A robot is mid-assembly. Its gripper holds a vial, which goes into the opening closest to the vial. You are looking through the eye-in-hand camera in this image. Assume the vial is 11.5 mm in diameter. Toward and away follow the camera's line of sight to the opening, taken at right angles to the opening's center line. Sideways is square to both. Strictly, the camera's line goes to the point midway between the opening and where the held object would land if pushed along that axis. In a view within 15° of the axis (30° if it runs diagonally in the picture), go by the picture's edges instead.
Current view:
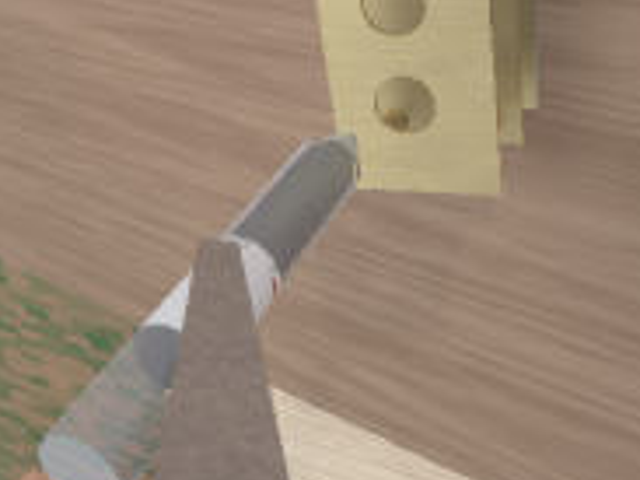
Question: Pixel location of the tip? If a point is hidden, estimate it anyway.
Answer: (350, 139)
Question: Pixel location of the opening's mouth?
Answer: (404, 105)
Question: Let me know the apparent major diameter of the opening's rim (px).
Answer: 64 px
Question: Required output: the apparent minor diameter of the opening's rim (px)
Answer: 55 px
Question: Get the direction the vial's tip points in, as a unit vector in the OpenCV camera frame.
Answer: [0.47, -0.49, 0.73]
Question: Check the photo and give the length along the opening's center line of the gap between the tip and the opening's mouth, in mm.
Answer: 17.3 mm
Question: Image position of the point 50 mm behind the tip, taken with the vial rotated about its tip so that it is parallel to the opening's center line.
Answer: (235, 307)
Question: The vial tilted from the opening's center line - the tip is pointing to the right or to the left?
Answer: Right
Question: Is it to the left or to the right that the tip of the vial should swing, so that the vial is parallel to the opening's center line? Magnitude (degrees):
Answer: Left, 3°
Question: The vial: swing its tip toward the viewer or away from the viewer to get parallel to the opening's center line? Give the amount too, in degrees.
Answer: Away, 1°
